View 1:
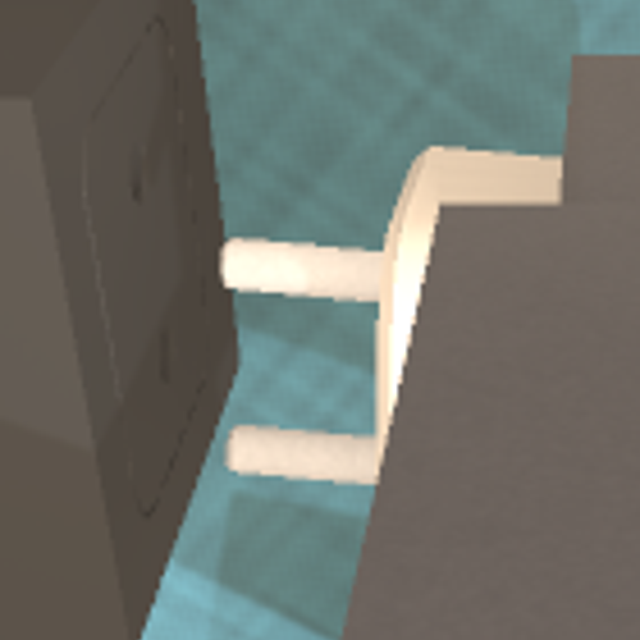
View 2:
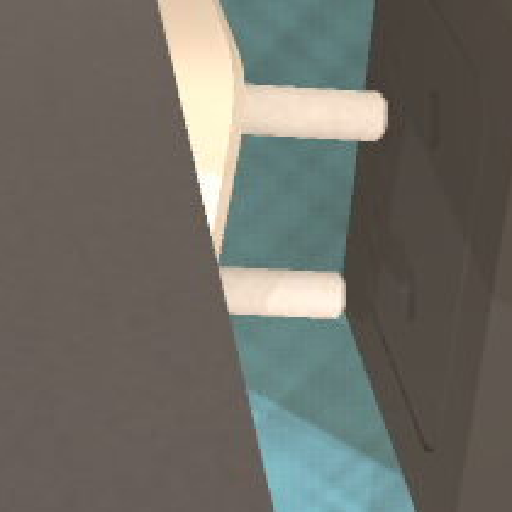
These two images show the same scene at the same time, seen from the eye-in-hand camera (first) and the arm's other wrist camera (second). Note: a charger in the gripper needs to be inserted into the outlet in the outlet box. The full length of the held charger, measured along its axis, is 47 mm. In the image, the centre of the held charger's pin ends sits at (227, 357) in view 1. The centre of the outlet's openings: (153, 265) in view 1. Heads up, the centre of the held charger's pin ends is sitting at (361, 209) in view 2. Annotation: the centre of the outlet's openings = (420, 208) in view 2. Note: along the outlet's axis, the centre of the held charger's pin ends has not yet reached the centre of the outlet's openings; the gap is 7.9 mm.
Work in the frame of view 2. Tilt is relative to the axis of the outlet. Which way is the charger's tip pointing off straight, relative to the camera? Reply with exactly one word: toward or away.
away

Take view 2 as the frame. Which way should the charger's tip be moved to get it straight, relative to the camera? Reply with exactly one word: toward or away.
toward

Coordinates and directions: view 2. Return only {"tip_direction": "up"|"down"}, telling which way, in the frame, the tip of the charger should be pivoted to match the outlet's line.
{"tip_direction": "up"}

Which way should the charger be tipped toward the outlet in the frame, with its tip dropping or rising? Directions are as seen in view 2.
rising

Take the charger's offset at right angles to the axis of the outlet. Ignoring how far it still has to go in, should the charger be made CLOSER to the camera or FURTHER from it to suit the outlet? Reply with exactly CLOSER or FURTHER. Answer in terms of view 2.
FURTHER

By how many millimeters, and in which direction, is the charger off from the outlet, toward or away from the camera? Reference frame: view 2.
9.7 mm toward the camera

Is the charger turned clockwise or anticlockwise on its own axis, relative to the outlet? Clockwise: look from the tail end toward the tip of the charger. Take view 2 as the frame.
Clockwise

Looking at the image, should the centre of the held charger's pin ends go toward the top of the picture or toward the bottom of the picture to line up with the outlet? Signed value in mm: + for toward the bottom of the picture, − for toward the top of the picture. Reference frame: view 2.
0.0
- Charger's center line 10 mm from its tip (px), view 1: (339, 368)
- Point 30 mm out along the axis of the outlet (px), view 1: (480, 267)
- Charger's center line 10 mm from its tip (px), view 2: (252, 203)
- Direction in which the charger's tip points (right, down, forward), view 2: [1.00, 0.05, 0.08]
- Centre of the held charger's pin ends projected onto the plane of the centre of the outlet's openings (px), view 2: (448, 209)
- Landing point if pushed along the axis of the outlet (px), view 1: (138, 357)
